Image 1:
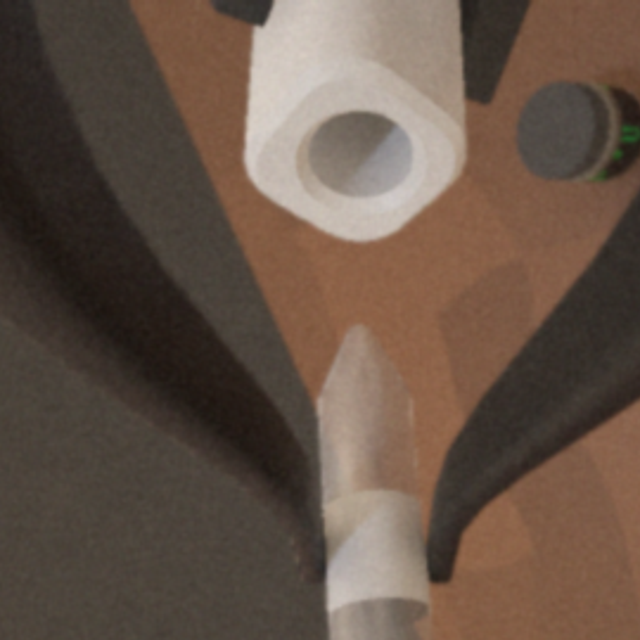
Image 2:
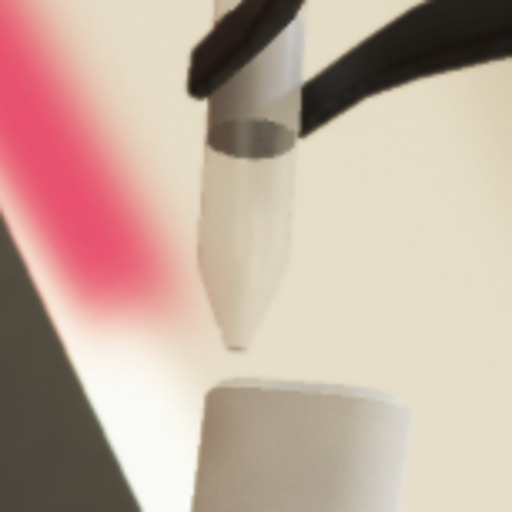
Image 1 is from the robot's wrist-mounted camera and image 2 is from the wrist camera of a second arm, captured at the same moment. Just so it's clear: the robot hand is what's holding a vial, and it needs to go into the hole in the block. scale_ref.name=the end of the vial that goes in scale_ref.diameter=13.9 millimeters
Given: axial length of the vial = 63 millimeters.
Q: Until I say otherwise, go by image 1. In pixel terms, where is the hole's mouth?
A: [360, 166]
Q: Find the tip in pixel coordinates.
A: [359, 331]
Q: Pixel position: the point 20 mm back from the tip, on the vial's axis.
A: [367, 444]
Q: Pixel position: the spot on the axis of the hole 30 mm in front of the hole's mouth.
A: [359, 352]
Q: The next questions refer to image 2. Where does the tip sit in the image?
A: [236, 349]
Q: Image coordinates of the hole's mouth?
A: [308, 399]
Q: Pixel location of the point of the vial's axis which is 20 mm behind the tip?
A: [246, 214]
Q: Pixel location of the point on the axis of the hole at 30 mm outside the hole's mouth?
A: [340, 165]
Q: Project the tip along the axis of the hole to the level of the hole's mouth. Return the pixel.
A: [228, 414]
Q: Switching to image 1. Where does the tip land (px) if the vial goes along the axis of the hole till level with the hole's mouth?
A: [360, 280]
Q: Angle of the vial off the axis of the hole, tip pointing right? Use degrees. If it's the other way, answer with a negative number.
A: -4
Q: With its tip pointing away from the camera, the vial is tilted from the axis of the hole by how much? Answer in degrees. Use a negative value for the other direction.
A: -1
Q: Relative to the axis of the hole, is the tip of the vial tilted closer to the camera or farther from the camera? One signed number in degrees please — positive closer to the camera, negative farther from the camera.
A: 1
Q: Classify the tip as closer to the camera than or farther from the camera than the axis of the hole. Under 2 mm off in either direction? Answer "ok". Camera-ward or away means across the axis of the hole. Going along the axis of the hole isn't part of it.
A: Farther
